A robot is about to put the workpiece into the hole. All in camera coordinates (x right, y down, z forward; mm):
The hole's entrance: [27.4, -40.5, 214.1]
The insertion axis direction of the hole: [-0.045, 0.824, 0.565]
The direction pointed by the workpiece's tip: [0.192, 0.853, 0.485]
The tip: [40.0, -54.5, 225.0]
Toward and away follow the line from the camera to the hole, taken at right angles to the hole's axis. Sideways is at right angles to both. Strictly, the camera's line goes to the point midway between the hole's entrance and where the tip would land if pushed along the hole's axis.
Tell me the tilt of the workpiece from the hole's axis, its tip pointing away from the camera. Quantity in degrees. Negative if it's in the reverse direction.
-2.3

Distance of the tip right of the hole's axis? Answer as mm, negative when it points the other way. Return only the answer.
9.2

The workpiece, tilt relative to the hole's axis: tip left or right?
Right

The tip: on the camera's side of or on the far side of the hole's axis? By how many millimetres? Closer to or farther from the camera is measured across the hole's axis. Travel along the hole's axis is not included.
18.8 mm to the far side
